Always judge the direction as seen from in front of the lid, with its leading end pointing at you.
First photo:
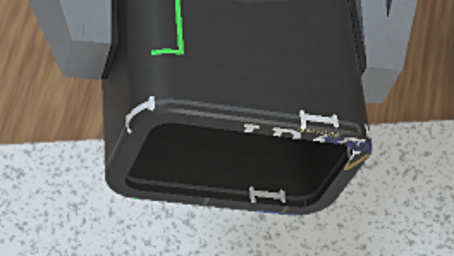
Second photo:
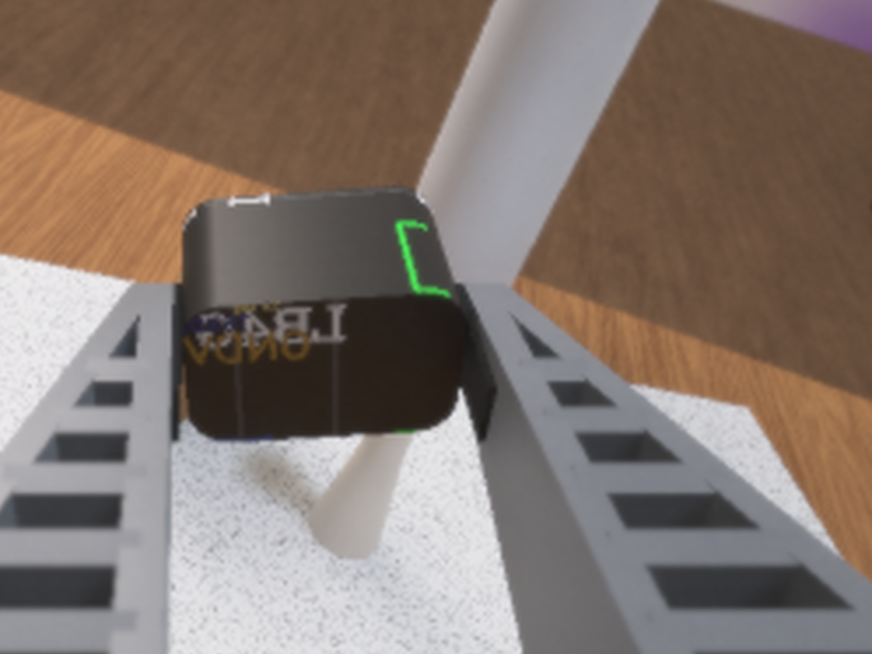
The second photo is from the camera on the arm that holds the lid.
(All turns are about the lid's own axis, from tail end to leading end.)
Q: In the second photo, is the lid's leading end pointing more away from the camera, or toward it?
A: Away
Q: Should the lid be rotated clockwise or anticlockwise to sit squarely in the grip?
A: Anticlockwise
